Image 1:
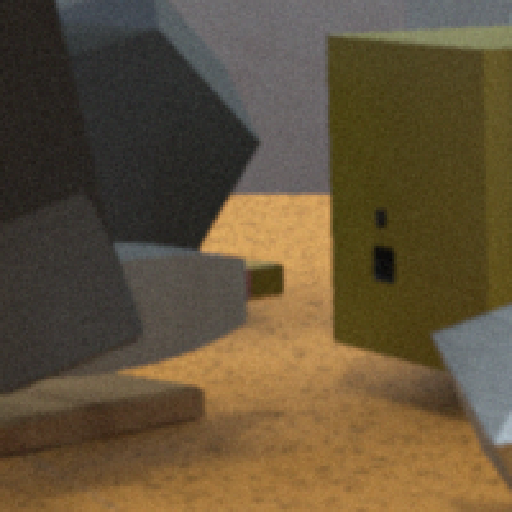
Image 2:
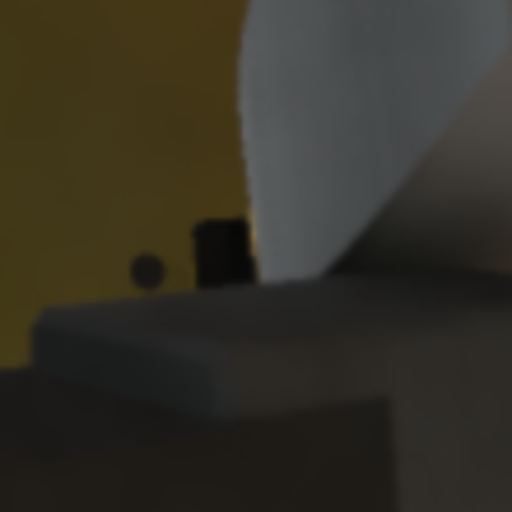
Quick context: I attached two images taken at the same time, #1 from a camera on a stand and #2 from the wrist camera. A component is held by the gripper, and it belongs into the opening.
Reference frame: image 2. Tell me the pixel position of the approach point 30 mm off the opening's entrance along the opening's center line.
(402, 276)
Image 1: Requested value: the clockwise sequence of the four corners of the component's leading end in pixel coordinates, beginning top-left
(252, 258), (284, 262), (284, 296), (252, 291)
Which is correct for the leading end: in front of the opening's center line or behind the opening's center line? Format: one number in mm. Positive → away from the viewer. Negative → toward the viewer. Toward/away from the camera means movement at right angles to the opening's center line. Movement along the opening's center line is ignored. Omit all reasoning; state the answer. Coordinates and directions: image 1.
-1
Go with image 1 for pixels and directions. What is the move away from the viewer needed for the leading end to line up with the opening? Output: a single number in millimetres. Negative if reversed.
1
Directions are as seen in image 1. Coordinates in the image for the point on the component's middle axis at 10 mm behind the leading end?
(184, 290)
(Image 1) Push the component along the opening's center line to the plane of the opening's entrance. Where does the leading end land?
(388, 264)
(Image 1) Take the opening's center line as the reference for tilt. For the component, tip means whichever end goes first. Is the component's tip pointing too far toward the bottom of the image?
No
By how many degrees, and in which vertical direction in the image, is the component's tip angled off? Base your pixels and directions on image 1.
2° up
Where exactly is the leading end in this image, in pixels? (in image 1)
(268, 277)
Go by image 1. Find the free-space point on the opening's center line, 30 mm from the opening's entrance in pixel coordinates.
(89, 295)
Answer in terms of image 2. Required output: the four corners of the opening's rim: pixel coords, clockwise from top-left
(190, 220), (253, 216), (261, 308), (199, 314)
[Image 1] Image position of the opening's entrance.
(383, 264)
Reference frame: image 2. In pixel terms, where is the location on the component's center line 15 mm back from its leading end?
(368, 151)
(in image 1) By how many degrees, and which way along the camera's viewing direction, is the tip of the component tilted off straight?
16° away from the camera
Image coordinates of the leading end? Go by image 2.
(283, 247)
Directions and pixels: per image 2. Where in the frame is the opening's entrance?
(226, 264)
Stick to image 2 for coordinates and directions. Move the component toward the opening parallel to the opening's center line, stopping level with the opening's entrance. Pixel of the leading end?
(222, 245)
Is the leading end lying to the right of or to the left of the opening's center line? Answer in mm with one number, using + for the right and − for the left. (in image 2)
0
